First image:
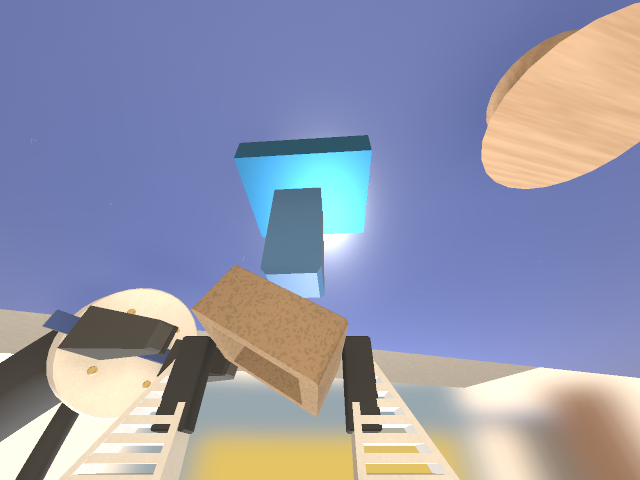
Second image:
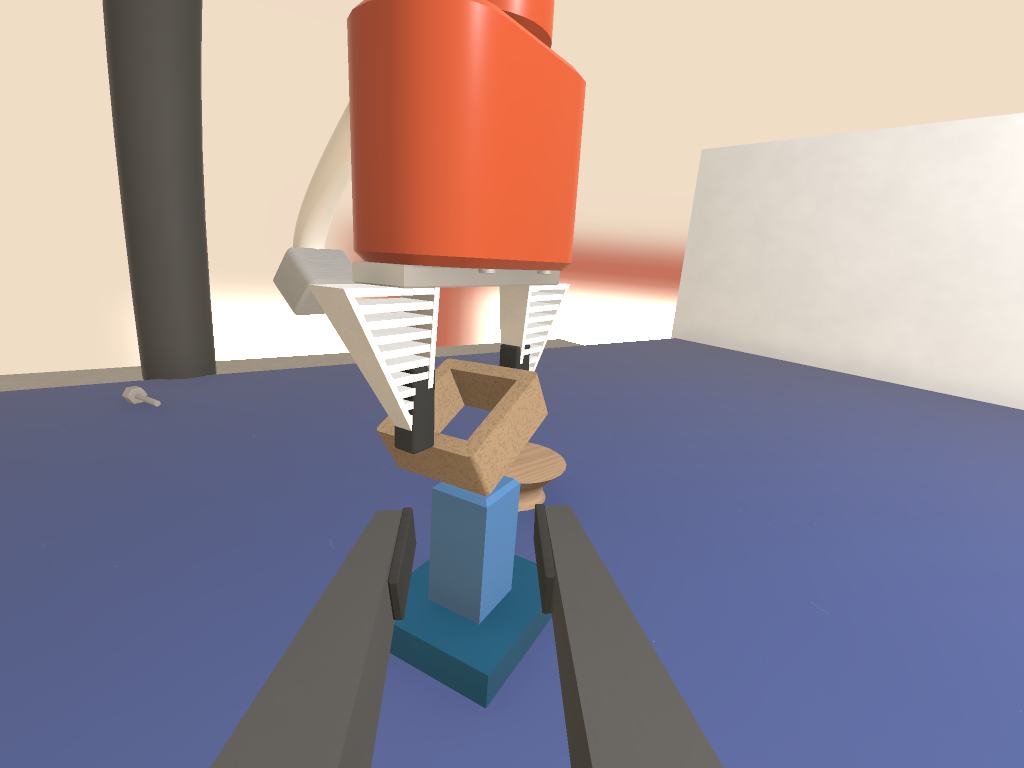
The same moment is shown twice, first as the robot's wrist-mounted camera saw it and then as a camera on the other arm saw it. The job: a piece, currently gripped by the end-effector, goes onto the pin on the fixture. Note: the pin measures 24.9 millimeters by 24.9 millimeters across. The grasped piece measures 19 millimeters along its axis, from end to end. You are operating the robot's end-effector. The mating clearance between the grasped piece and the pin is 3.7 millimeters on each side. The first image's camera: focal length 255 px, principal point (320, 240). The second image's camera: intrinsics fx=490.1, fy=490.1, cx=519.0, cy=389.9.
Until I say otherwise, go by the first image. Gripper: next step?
Swing the piece's back end 28.4° right, pivoting on its leading end. Twist it 3.7° counterclockwise, as seen from its back end. Shift the piece 3.1 mm away from the camera. Then guide it straight on.
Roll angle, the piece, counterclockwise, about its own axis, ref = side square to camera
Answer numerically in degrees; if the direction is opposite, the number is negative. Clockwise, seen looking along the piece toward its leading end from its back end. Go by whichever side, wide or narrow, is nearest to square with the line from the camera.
18.0
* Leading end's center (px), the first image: (290, 320)
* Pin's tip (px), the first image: (294, 286)
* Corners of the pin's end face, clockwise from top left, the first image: (265, 274), (316, 272), (320, 297), (275, 298)
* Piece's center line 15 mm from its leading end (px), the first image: (267, 356)
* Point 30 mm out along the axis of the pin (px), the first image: (289, 360)
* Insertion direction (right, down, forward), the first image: [0.00, -0.76, 0.65]
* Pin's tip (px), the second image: (477, 480)
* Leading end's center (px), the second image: (473, 439)
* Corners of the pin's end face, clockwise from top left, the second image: (439, 482), (470, 464), (514, 478), (485, 499)
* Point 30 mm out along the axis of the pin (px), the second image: (482, 407)
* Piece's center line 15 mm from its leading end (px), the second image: (461, 409)
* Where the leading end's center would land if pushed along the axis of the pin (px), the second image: (471, 478)
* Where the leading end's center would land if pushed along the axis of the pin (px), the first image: (293, 282)
